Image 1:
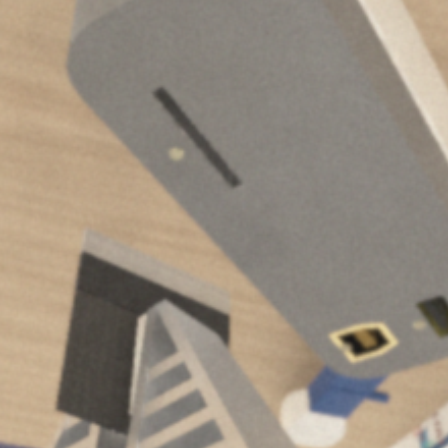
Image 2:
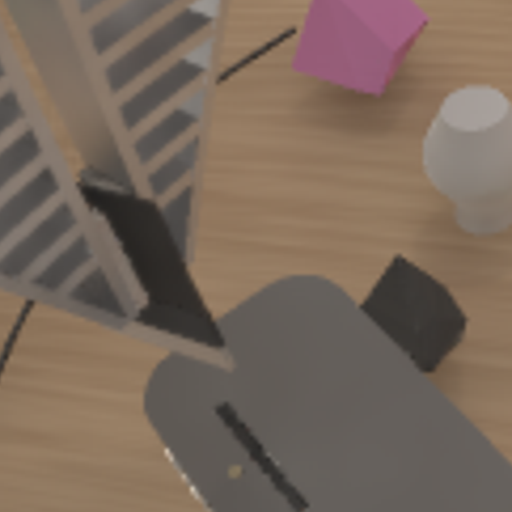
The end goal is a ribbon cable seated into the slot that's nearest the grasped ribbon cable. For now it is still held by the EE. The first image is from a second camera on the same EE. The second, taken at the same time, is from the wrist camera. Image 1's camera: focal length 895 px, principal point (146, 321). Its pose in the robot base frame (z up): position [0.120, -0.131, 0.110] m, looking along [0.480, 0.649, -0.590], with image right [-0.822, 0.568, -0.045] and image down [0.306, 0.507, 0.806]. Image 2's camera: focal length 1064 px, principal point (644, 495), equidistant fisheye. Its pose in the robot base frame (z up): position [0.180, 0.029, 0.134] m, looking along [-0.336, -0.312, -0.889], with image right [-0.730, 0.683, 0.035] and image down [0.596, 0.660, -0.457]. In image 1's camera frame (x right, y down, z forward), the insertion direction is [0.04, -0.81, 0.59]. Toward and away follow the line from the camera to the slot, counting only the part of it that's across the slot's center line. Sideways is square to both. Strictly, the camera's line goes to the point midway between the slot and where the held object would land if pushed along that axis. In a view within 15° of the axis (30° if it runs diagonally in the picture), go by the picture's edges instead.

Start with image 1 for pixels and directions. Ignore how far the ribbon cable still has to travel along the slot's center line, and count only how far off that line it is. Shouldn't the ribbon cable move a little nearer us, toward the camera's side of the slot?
No
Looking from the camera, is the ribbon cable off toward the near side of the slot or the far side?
Near side
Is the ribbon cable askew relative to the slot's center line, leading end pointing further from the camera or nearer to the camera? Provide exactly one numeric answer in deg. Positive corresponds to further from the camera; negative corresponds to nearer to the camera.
3.5
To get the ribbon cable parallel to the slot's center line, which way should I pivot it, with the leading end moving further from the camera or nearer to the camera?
nearer
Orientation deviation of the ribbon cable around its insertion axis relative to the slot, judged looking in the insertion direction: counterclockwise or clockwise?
counterclockwise
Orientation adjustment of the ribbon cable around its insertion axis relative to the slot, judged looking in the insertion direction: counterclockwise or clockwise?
clockwise
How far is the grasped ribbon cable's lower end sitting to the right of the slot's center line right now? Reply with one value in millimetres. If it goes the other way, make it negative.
-5.1
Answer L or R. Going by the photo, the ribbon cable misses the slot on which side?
L
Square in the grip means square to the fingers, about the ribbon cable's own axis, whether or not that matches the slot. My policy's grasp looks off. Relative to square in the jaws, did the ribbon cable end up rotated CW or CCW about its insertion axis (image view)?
CCW
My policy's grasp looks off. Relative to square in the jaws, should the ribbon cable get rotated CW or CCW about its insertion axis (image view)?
CW
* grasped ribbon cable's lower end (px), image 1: (159, 262)
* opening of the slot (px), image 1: (199, 142)
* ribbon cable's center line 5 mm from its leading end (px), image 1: (156, 291)
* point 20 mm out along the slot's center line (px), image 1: (198, 245)
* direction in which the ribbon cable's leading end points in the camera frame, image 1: [0.07, -0.77, 0.64]
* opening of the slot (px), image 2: (259, 455)
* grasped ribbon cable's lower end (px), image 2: (166, 345)
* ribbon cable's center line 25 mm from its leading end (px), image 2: (87, 198)
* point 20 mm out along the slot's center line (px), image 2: (215, 374)
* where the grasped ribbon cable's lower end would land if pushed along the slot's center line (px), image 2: (225, 447)
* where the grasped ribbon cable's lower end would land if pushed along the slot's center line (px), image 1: (165, 131)
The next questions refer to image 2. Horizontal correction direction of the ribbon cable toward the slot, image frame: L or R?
R
